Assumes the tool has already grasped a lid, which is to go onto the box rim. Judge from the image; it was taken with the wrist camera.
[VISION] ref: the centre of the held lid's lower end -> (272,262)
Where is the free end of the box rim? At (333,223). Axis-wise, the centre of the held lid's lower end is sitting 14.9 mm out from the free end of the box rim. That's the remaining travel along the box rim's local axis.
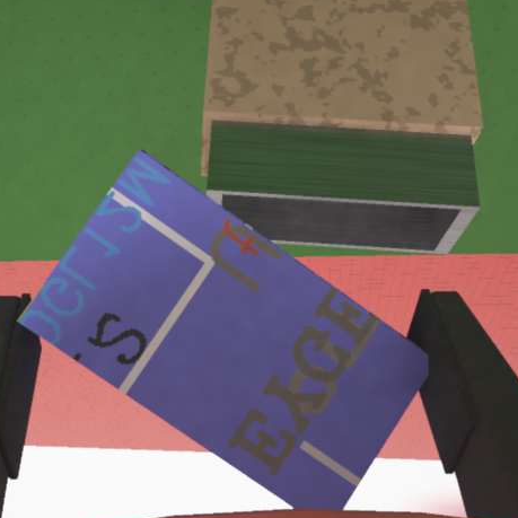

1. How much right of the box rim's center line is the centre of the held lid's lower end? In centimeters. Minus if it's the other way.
-0.99
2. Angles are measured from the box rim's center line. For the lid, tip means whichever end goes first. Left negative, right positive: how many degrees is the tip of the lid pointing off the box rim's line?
32°
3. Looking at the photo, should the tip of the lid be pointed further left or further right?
It should be pointed further left.
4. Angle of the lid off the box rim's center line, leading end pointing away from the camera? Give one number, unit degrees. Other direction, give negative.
-12
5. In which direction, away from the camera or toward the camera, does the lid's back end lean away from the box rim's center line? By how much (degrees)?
12 degrees away
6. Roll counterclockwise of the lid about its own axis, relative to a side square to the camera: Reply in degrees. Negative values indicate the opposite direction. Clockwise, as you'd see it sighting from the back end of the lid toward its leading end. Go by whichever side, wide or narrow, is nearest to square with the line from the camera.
-9
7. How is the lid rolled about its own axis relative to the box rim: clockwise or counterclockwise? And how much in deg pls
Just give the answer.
15 degrees clockwise
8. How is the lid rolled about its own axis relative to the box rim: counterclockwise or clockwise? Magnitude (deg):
15 degrees clockwise
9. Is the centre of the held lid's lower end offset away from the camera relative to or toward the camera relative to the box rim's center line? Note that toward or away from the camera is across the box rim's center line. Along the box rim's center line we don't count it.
toward
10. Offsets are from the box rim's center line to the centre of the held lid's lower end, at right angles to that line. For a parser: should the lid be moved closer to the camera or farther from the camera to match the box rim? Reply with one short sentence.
It should be moved farther from the camera.
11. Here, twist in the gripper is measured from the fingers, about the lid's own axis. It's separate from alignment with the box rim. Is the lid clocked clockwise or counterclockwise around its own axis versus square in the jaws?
clockwise
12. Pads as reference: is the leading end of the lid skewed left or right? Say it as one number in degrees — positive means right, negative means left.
35
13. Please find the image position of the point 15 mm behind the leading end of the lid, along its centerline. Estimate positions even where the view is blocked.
(219,342)
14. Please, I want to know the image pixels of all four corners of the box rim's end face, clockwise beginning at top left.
(206,189), (480,207), (447,254), (204,238)
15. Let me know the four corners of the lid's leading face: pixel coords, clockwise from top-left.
(140,147), (438,359), (376,352), (132,179)
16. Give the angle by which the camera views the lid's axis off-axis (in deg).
78
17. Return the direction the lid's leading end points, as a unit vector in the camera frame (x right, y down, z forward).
[0.56, -0.82, 0.10]
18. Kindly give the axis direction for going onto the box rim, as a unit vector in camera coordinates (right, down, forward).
[0.07, -0.90, 0.43]
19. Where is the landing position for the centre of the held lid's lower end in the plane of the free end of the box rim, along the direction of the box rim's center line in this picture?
(274,182)
